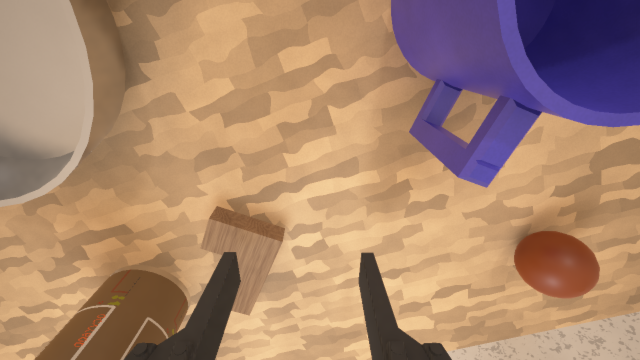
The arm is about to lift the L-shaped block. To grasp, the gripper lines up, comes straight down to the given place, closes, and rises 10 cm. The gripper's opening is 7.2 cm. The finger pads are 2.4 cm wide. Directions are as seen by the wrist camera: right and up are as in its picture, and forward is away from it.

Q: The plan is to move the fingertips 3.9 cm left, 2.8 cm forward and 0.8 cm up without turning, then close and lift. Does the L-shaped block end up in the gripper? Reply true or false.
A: true

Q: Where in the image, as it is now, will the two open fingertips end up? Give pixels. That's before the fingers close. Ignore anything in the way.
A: (194, 242) and (297, 242)

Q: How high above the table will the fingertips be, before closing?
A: 0.8 cm
